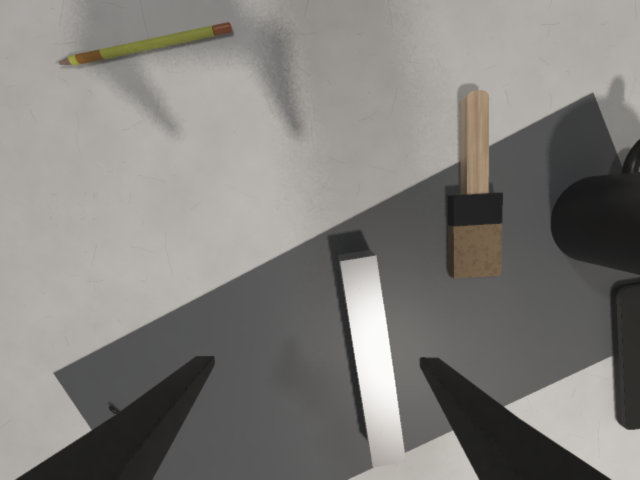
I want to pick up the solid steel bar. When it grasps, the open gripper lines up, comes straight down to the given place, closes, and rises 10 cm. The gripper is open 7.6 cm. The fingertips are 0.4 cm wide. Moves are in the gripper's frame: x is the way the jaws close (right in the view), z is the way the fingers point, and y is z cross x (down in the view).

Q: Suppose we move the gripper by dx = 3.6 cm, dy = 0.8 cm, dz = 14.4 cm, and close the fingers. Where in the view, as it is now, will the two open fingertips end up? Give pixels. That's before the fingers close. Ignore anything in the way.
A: (315, 281) and (406, 282)

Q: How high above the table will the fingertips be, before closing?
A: 1.9 cm

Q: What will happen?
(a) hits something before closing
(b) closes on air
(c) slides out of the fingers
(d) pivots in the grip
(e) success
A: d
